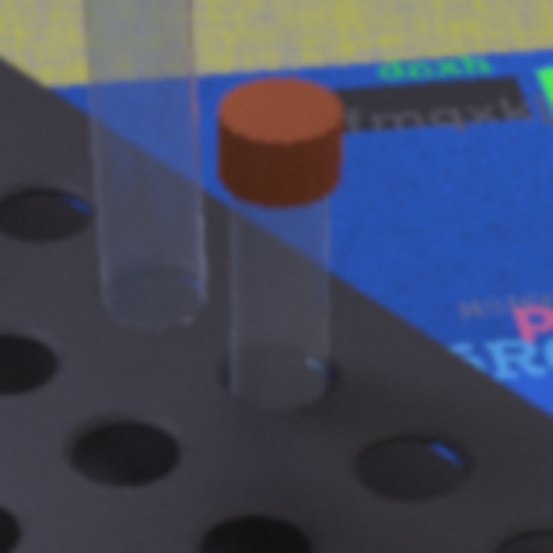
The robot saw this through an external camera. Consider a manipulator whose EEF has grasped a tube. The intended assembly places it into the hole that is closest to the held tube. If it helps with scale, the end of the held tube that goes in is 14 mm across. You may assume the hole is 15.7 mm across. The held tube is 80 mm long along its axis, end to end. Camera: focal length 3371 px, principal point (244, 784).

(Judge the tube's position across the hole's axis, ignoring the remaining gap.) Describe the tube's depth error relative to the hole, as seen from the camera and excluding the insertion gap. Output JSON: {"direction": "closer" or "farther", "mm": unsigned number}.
{"direction": "closer", "mm": 2.8}

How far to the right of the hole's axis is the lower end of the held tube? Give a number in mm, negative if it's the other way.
4.6

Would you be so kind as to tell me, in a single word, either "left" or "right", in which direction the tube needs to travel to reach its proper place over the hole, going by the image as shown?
left

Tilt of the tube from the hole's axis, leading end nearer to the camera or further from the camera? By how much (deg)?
further, 1 deg

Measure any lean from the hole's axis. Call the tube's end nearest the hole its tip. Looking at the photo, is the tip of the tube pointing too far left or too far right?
It's pointing too far right.

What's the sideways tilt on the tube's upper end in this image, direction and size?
Left, 2°

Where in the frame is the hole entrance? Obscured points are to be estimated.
(126, 448)

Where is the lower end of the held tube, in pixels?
(155, 304)

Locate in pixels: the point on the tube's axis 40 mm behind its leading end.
(140, 47)

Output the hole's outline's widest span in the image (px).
109 px

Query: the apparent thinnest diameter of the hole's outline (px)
65 px

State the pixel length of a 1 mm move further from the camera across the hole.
4.2

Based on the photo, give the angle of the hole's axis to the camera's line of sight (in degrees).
53 deg

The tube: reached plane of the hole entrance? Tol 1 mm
no

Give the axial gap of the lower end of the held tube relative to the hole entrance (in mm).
26.5 mm

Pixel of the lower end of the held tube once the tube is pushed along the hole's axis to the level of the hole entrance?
(158, 459)

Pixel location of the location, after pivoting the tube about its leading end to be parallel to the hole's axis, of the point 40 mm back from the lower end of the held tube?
(149, 45)

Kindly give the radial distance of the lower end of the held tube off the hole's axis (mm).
5.4 mm
